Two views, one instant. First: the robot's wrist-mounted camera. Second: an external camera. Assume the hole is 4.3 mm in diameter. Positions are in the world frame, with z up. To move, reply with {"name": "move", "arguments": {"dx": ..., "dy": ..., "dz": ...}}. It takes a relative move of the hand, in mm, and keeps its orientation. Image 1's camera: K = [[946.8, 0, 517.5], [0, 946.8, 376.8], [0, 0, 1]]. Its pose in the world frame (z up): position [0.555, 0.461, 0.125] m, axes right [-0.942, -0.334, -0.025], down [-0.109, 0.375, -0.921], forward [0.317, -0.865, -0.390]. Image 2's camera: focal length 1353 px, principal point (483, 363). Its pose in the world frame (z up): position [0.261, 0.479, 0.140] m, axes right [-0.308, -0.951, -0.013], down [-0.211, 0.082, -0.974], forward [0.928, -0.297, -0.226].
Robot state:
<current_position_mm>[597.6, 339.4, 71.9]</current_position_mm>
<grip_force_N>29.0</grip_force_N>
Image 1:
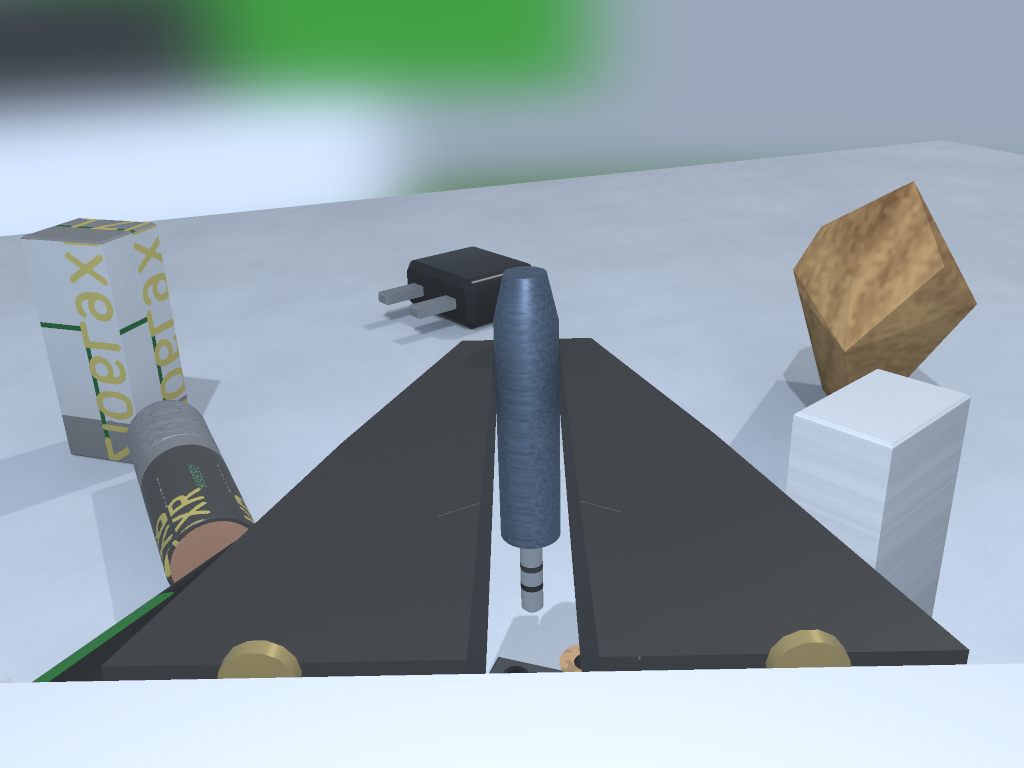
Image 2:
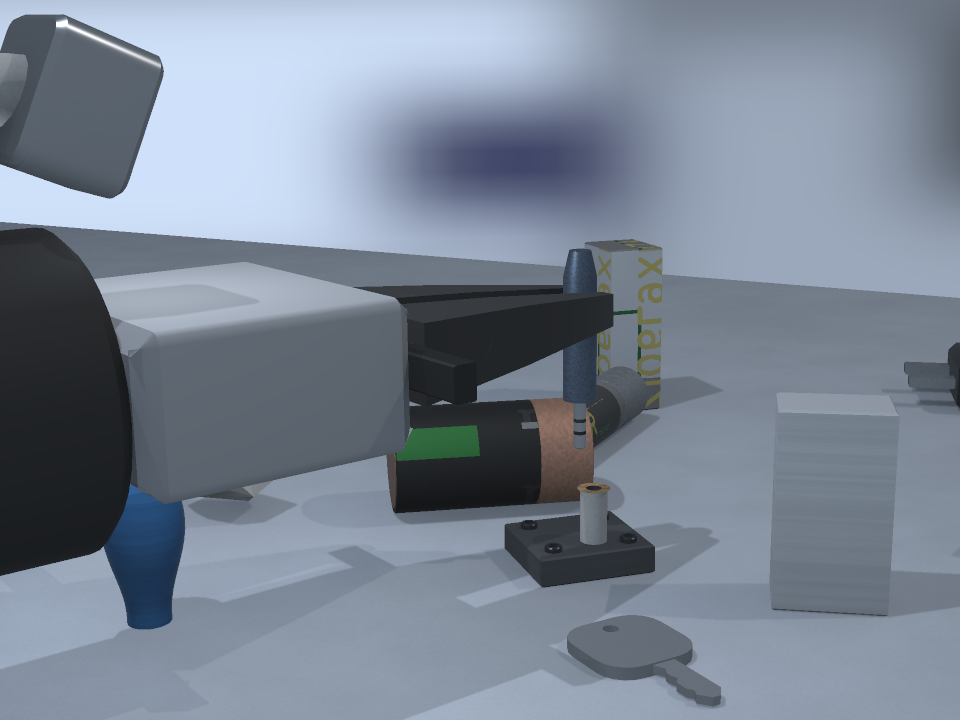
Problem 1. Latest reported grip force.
29.0 N
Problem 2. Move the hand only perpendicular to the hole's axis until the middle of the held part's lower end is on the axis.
{"name": "move", "arguments": {"dx": -8.9, "dy": -0.6, "dz": 0.0}}
